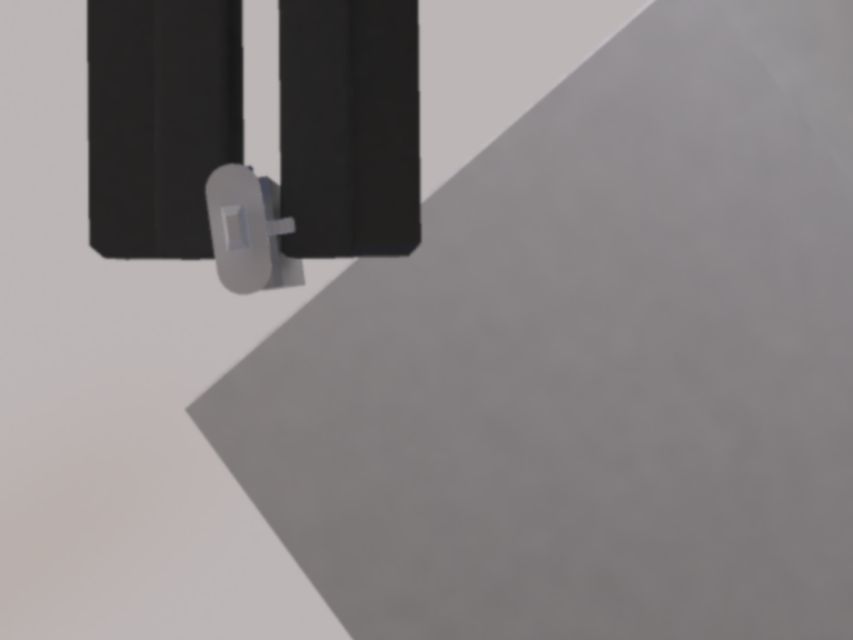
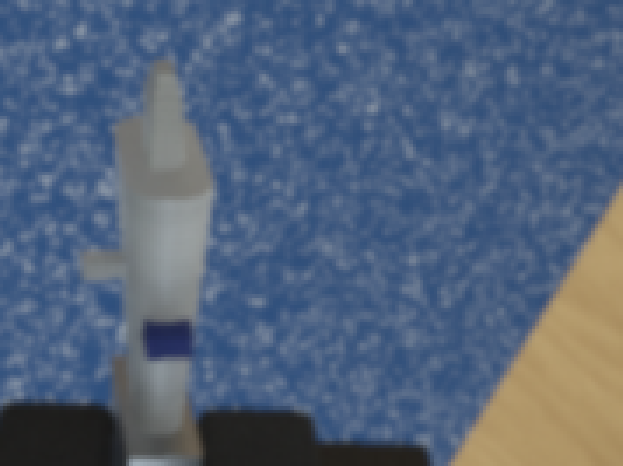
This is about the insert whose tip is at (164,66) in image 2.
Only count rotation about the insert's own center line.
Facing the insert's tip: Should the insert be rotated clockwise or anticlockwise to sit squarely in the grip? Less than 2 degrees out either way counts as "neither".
Clockwise

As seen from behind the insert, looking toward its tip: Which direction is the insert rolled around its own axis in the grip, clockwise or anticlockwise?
Clockwise
